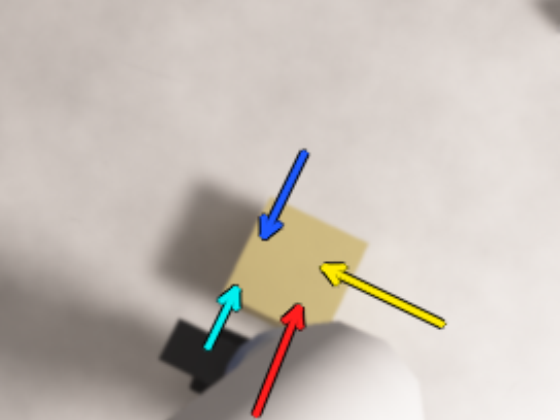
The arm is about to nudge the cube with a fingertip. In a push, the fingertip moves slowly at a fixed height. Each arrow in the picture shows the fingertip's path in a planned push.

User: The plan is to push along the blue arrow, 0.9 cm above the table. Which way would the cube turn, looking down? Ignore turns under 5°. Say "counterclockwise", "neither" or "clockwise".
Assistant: counterclockwise
